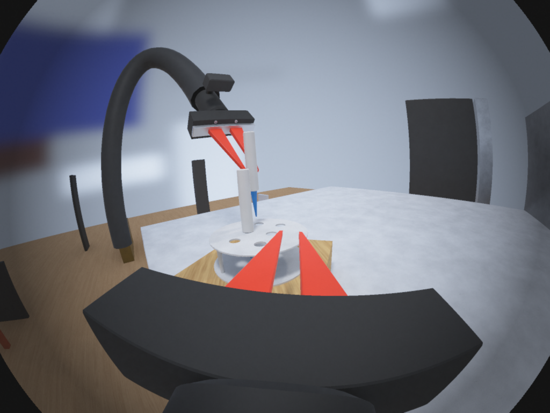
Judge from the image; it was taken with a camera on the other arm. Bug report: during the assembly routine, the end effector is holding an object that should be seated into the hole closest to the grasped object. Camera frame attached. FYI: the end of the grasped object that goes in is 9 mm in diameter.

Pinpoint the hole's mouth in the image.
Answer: (258, 223)
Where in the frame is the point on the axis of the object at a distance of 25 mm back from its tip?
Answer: (254, 198)
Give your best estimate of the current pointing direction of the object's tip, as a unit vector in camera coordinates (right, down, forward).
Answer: [0.07, 0.96, 0.29]
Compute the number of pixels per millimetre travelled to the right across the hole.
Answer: 0.7
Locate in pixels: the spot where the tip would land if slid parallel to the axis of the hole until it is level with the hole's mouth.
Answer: (256, 223)
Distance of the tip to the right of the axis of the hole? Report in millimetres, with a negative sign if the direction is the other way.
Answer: -2.8
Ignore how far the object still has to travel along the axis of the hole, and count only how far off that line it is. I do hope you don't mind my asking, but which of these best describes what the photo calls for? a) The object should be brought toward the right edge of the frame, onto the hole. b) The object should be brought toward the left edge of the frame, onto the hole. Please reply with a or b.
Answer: a
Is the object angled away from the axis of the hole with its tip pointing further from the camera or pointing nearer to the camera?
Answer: Further
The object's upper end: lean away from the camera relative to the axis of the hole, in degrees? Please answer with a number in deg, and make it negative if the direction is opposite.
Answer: -4.7
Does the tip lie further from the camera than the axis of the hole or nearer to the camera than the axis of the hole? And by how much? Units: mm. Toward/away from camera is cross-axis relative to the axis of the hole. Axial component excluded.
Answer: Unclear from this view: probably between 8.0 mm nearer and 10.0 mm further. I'd look again from closer, or from another side.
